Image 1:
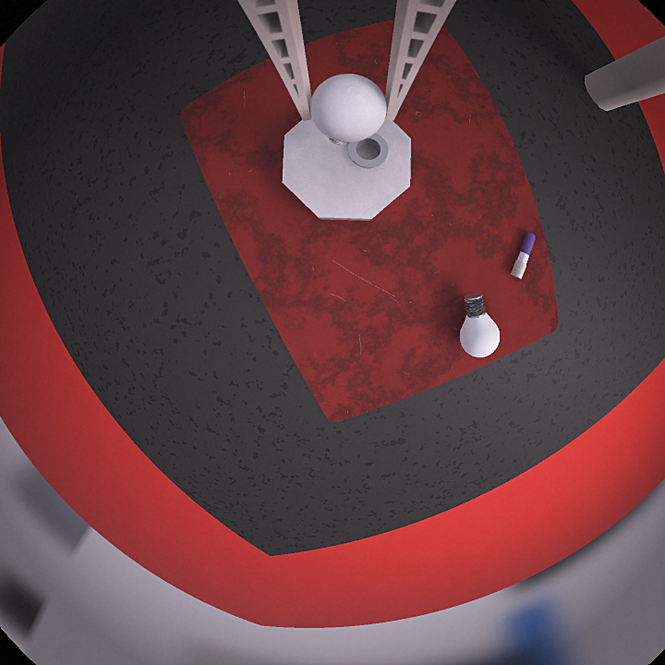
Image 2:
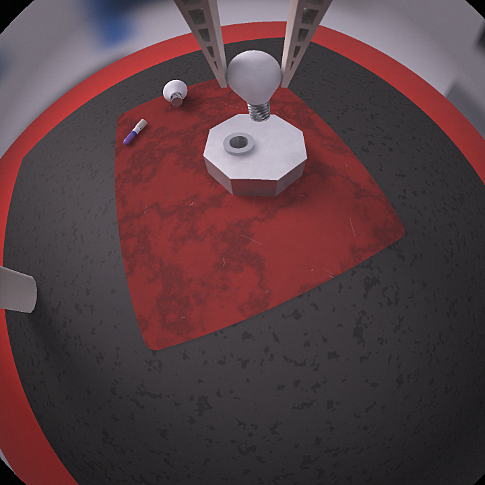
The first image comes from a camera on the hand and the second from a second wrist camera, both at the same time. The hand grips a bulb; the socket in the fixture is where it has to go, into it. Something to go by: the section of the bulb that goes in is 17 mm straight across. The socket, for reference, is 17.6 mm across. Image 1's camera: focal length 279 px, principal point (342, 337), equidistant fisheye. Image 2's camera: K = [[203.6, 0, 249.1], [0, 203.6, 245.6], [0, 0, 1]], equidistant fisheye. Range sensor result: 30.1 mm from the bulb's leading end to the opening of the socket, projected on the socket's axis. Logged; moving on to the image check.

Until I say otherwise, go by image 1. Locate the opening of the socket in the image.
(368, 148)
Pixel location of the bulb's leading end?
(340, 133)
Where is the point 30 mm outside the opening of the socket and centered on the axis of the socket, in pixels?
(371, 135)
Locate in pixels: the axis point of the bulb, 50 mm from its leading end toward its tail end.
(351, 98)
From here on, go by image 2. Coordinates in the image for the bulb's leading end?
(260, 116)
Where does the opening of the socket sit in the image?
(238, 142)
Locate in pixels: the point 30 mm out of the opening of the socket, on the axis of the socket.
(236, 116)
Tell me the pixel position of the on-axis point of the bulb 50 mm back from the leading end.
(251, 60)
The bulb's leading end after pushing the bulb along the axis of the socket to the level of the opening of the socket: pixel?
(259, 142)
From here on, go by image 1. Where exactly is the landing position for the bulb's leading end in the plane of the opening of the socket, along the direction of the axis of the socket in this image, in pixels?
(341, 147)
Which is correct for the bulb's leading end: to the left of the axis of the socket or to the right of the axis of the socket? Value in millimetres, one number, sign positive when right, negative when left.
-18.9
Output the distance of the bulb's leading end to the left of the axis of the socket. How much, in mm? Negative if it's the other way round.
18.9
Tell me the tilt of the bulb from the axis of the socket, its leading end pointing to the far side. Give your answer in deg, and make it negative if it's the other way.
-1
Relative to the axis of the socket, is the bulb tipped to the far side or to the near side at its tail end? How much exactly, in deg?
far side, 1°
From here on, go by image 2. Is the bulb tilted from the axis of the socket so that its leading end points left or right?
right
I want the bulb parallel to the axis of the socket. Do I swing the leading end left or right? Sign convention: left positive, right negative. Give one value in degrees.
7
